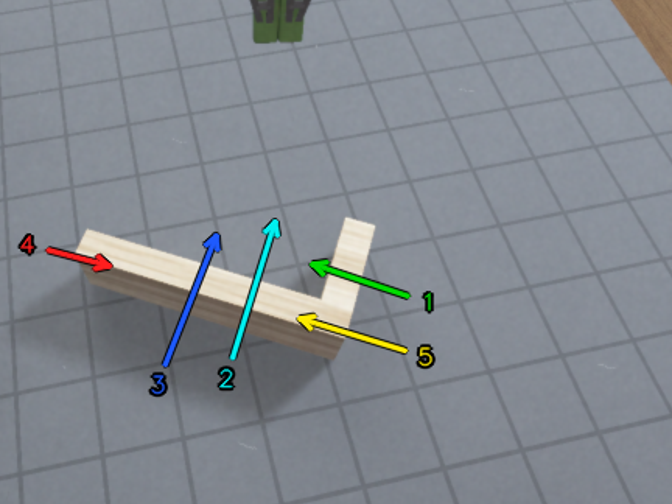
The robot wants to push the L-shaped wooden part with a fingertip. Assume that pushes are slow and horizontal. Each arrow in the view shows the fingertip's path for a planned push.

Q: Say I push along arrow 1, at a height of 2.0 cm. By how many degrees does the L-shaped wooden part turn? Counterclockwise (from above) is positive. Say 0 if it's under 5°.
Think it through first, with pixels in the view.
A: The push goes from (407, 295) to (313, 264).
In the view, it goes mostly left.
The center of mass is at (245, 290).
The push's line passes above the center of mass.
Pushing left, above the center of mass, turns it counterclockwise.
Answer: 14
